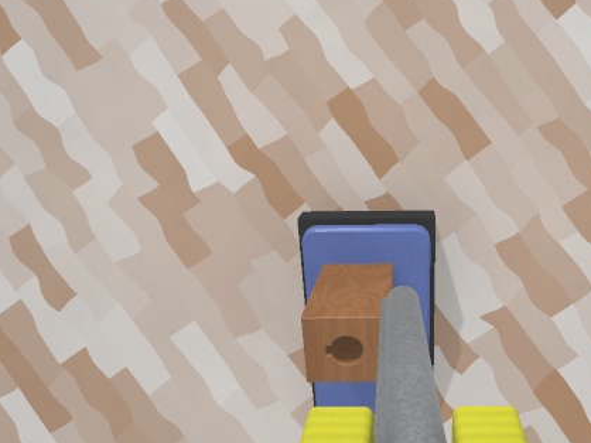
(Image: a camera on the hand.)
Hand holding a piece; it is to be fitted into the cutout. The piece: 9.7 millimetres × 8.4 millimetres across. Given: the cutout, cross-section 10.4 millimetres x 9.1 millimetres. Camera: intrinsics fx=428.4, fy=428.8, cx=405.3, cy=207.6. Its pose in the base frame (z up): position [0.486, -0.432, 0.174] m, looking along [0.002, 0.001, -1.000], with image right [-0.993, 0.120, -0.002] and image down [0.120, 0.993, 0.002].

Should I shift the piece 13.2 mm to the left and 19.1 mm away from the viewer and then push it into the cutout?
Not yet. Swing the piece's back end 9.9° away from the viewer, pivoting on its tip. Then make that move, and push it straight in.
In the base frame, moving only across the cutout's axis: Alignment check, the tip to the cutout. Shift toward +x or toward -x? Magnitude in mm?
+x, 17.4 mm
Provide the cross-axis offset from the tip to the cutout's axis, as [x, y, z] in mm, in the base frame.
[17.4, 14.4, -5.1]
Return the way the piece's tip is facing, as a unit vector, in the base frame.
[0.02, -0.14, -0.99]
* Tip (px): [402, 300]
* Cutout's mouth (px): [346, 350]
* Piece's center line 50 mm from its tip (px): [413, 421]
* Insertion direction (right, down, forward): [0.00, -0.30, 0.95]
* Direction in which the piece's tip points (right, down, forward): [-0.04, -0.14, 0.99]
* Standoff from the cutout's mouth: 2.6 mm
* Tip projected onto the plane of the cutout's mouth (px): [402, 295]
